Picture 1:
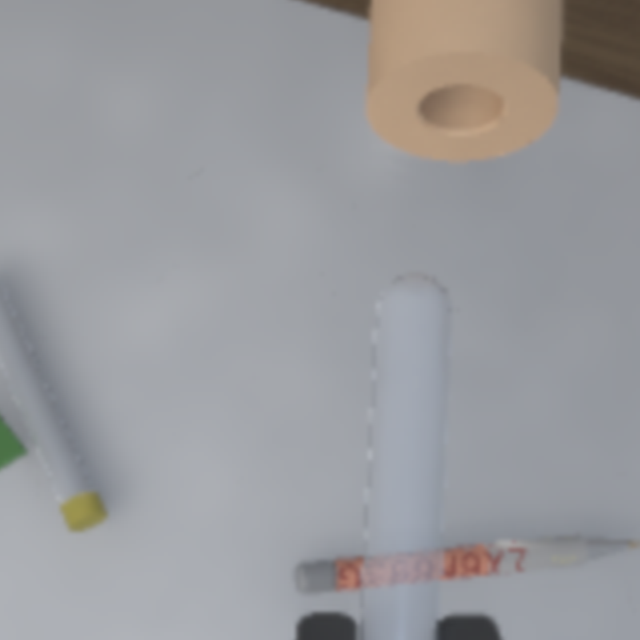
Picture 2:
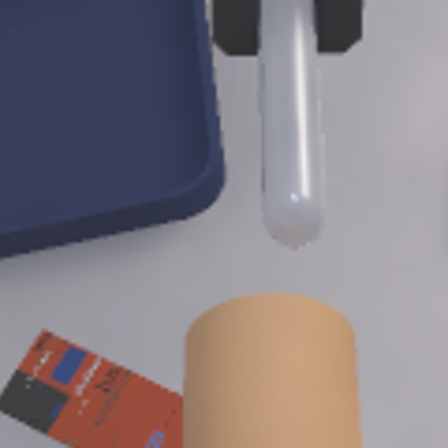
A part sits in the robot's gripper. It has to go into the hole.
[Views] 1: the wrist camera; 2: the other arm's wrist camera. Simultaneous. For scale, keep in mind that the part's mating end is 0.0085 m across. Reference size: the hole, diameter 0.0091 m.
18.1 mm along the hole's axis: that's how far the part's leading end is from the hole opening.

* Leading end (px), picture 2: (295, 240)
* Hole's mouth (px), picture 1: (461, 111)
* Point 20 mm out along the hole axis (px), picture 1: (452, 288)
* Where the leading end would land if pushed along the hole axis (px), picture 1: (423, 120)
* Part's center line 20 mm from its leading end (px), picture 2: (291, 127)
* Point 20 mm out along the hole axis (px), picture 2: (266, 218)
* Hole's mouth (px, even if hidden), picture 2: (269, 345)
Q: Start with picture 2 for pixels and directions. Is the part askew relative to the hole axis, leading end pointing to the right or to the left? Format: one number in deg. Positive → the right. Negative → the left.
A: 0
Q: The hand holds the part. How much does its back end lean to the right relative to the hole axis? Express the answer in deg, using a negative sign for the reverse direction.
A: 0
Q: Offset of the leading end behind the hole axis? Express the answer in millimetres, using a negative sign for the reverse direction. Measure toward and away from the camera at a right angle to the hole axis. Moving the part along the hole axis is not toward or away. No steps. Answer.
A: +2.4
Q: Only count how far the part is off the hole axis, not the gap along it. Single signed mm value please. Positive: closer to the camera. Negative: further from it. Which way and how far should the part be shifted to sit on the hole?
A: 2.4
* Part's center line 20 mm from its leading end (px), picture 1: (407, 455)
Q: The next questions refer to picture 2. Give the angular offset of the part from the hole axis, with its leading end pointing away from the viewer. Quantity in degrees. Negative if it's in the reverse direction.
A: 0
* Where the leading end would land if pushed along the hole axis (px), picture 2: (300, 355)
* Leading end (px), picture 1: (416, 277)
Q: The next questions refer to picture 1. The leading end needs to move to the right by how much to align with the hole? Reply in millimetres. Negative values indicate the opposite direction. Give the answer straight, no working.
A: +4.1
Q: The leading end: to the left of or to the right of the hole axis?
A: Left
